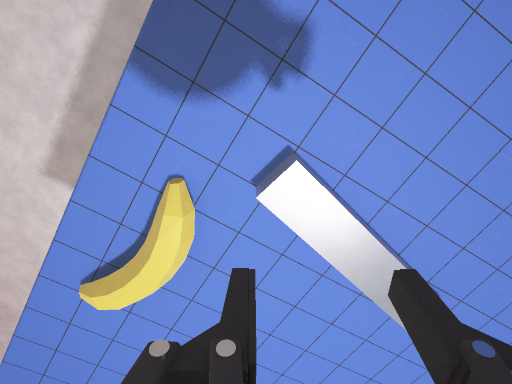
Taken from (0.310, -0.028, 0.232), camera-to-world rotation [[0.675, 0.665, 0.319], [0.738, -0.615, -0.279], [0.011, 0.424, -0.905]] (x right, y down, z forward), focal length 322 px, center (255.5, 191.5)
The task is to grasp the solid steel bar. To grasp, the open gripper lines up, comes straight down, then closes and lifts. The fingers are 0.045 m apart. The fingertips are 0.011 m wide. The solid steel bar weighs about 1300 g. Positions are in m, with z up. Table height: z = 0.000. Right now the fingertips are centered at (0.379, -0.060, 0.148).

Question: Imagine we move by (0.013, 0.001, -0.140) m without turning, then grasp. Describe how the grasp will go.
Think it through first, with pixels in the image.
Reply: Open fingertips: (266, 161) and (327, 162)
Their height above the table: 0.007 m
Way in: clear.
The fingers overlap it by 0.012 m from their tips.
They meet a corner or a slope.
That's too steep for friction to hold.
Answer: It slips out as the fingers close.

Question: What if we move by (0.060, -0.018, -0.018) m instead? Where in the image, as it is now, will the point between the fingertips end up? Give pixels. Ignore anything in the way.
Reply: (363, 353)

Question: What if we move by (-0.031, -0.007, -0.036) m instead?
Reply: (244, 187)

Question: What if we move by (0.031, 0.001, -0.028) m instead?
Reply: (354, 278)

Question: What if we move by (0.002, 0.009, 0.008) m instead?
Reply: (354, 287)
